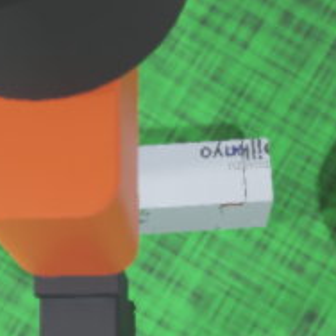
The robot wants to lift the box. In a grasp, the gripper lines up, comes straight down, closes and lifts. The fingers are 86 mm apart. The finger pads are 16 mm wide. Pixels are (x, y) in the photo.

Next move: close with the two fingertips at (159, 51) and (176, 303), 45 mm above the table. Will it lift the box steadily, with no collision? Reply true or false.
false
